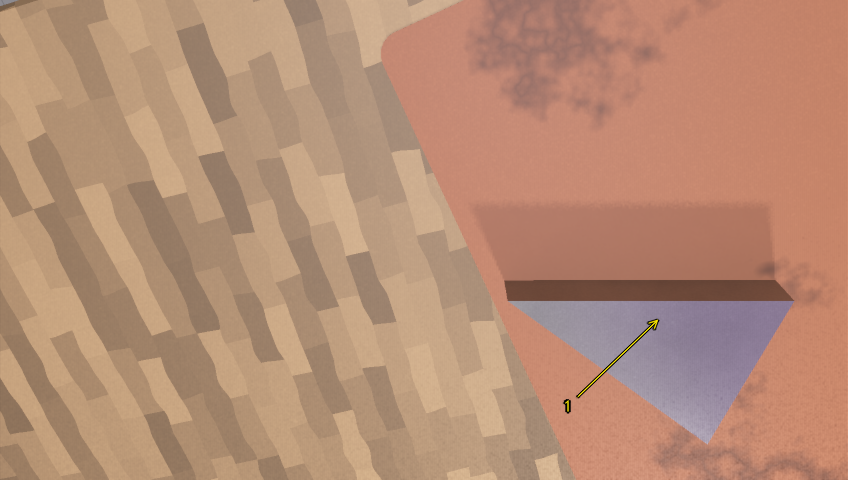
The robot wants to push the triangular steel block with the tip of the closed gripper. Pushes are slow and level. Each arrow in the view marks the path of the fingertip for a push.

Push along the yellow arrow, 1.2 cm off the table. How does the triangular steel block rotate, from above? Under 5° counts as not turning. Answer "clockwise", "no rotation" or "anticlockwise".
clockwise
